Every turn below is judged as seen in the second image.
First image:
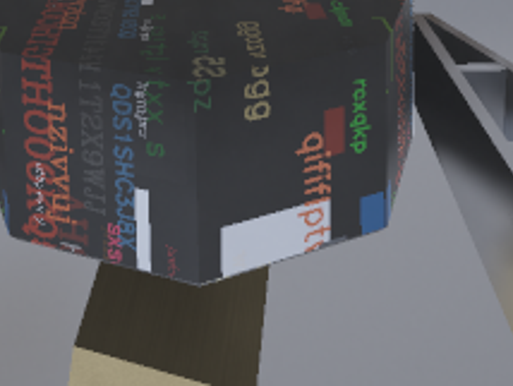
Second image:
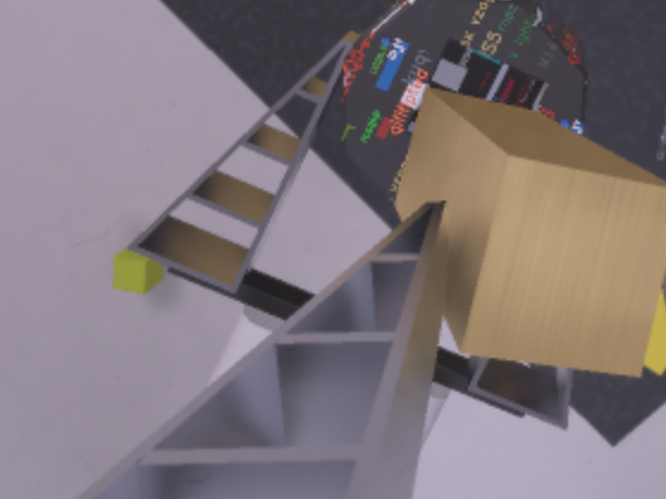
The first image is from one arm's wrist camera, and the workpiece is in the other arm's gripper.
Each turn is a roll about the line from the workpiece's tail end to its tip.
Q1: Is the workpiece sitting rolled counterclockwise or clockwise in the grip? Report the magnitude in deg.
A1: Clockwise, 16°
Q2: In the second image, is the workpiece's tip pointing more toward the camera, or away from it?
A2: Away
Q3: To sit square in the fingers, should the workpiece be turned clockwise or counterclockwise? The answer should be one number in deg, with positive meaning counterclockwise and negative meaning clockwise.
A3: +16
